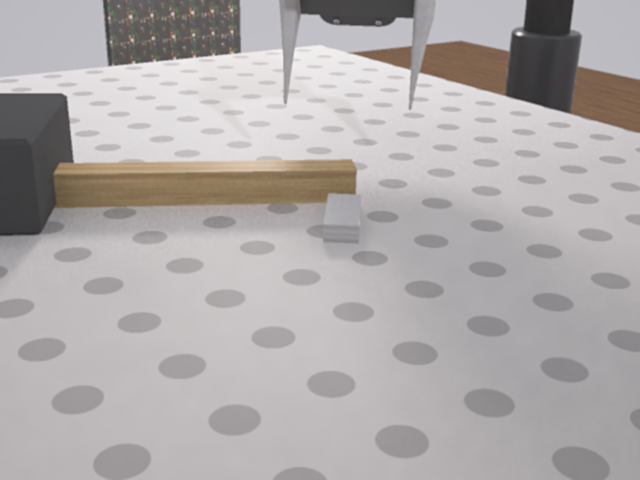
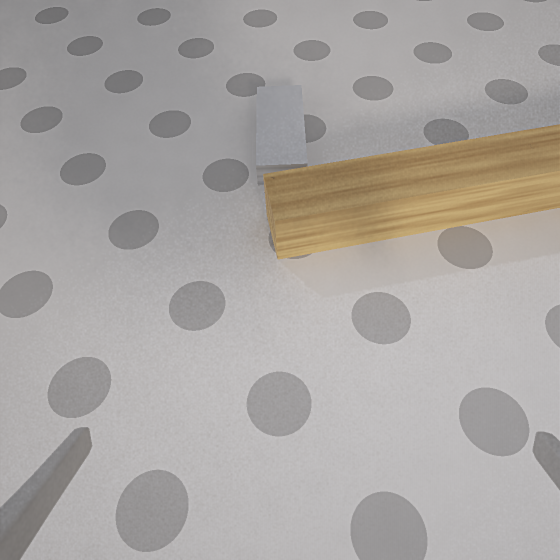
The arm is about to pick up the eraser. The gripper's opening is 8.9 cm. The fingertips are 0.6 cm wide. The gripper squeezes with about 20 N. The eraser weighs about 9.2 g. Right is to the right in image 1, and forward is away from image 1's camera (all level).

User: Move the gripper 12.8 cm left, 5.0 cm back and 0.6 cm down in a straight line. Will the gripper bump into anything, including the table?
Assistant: No.
